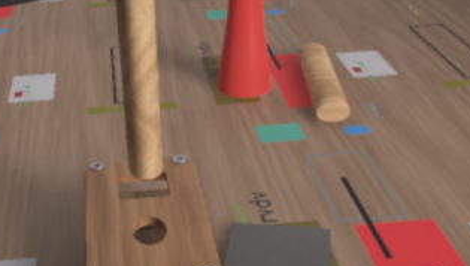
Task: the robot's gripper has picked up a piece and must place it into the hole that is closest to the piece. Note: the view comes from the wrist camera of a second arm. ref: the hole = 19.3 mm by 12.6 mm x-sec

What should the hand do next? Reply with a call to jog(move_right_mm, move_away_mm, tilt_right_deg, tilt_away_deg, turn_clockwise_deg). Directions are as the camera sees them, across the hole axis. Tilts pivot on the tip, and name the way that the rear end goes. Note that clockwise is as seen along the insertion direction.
jog(-0.1, 0.0, 0, 0, 0)

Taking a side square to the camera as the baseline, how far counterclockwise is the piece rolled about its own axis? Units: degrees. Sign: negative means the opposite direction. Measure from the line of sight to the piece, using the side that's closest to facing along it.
2
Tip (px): (145, 168)
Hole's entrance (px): (149, 230)
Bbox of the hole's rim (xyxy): [131, 216, 166, 244]
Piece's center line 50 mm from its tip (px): (136, 24)
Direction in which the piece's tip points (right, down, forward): [0.05, 0.84, 0.53]
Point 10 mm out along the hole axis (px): (147, 206)
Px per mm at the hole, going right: 2.8

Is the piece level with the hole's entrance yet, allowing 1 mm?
No
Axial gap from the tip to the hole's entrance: 2.54 cm
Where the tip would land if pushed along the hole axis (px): (149, 230)
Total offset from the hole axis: 0.01 cm
